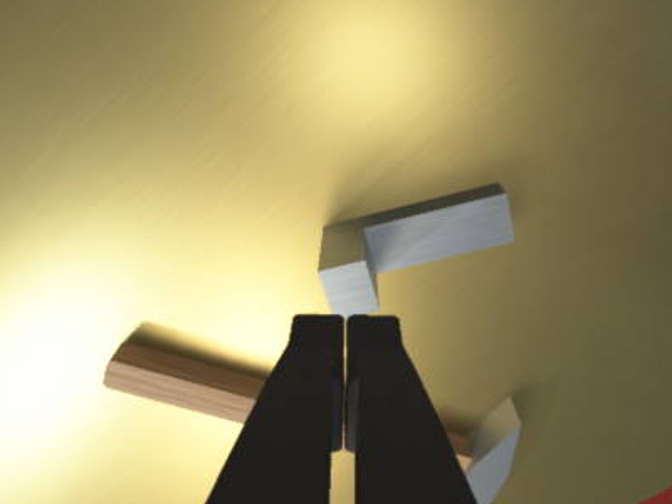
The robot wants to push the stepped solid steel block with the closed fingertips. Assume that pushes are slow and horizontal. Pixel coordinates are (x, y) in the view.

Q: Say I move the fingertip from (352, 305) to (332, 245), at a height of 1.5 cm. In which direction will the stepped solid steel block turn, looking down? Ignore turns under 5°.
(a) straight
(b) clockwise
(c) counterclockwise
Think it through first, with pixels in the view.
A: In the view, it goes mostly up.
The center of mass is at (395, 246).
The push's line passes left of the center of mass.
Pushing up, left of the center of mass, turns it clockwise.
Answer: b
